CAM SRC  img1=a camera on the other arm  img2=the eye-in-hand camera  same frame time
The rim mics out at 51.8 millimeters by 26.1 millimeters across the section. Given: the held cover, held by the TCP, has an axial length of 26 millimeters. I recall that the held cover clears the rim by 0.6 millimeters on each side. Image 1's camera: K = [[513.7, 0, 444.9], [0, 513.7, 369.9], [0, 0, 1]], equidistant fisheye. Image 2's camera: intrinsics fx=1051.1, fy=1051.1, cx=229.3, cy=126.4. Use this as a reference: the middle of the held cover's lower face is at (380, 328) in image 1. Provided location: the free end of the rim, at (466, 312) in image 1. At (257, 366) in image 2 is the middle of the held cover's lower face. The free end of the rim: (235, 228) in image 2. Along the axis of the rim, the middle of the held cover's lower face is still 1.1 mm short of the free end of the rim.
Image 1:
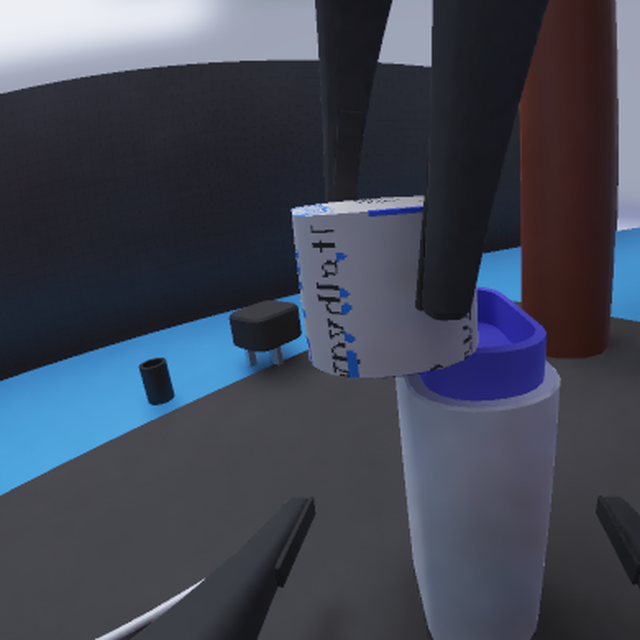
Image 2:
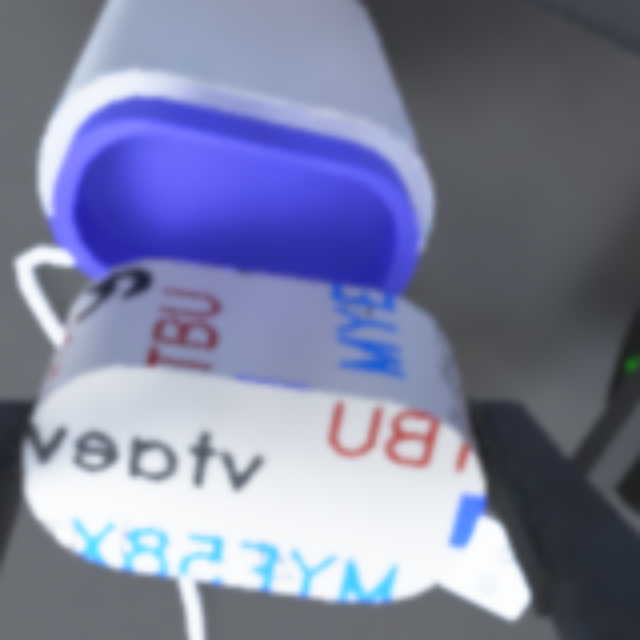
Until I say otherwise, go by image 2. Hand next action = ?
Roll the held cover 6° clockwise, as seen from its back end. Shift the held cover 3 mm to the left and 22 mm toward the viewer. Then push it straight on.
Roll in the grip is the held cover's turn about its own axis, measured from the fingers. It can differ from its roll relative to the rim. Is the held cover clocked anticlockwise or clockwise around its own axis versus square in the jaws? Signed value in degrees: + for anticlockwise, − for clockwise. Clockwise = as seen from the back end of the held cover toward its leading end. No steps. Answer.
-8
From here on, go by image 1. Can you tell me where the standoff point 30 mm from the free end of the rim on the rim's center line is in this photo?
(463, 181)
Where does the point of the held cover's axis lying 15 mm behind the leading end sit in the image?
(374, 257)
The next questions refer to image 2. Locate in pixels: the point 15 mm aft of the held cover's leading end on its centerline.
(254, 432)
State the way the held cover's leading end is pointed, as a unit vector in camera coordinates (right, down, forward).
[0.05, -0.37, 0.93]
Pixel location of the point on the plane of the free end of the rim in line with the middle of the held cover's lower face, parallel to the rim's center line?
(257, 362)
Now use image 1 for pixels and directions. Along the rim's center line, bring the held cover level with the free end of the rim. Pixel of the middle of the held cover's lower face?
(380, 333)
